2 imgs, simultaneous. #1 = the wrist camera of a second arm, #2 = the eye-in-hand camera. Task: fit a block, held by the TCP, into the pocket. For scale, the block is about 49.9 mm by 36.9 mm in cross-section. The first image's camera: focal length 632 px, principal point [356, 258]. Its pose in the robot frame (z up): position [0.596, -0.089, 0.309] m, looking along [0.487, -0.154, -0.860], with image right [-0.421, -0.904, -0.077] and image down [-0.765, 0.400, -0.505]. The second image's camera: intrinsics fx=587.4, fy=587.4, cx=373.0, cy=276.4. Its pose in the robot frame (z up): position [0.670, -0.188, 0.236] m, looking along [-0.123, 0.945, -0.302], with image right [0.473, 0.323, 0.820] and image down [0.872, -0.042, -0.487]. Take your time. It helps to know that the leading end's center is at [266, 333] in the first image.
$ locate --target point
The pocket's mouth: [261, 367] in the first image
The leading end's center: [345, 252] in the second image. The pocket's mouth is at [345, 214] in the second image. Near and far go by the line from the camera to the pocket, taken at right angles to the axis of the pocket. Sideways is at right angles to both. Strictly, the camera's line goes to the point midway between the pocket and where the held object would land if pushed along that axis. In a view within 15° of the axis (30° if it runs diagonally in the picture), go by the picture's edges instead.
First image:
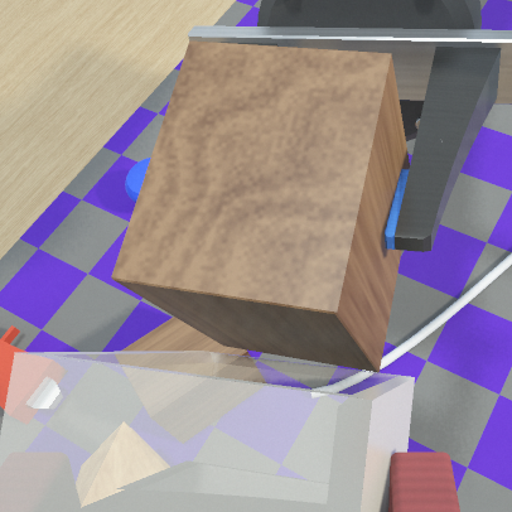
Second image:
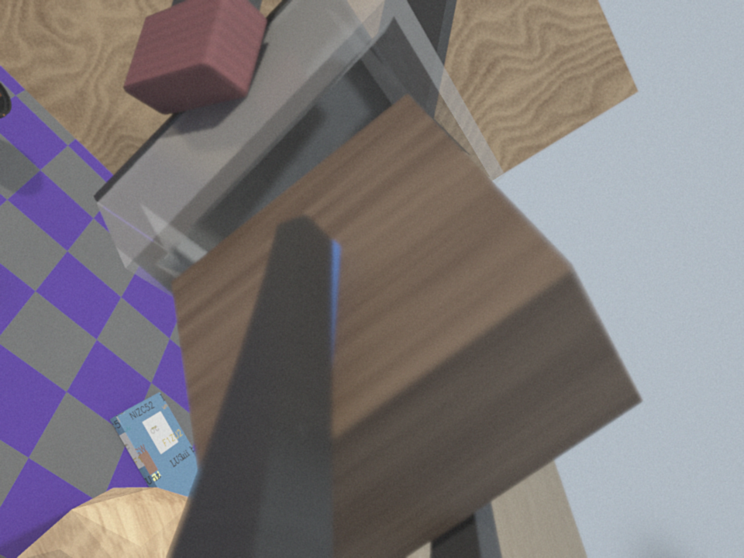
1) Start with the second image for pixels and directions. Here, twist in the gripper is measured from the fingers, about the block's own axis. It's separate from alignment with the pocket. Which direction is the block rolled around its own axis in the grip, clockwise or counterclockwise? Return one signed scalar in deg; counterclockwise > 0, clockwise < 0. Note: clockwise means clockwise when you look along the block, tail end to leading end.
0

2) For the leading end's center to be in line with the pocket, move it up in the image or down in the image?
Up

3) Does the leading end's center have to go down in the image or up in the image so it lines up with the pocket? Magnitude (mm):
Up, 5.1 mm

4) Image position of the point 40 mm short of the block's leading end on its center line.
[433, 423]

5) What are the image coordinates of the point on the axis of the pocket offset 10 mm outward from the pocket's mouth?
[372, 238]

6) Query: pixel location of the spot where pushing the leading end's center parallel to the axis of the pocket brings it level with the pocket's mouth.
[330, 237]

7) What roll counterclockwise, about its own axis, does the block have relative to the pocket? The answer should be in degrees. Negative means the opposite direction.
-1

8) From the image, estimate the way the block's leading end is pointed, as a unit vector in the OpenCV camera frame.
[-0.33, -0.61, 0.72]

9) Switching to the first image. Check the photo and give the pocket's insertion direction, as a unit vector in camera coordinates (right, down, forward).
[-0.11, 0.99, -0.12]

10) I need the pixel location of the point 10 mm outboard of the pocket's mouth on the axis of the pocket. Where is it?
[268, 311]

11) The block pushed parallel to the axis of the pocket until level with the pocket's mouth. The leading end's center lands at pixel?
[262, 365]

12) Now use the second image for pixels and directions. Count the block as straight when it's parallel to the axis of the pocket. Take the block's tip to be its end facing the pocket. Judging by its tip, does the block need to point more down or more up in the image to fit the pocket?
down

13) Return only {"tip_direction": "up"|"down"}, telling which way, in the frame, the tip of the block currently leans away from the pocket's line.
{"tip_direction": "up"}

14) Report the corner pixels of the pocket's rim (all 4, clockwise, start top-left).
[391, 34], [479, 177], [309, 353], [172, 261]

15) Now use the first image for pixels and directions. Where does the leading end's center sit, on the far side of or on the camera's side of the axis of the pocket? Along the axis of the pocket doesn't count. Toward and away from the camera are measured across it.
Far side

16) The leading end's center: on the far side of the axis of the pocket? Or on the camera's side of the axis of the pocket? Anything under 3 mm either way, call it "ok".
Far side
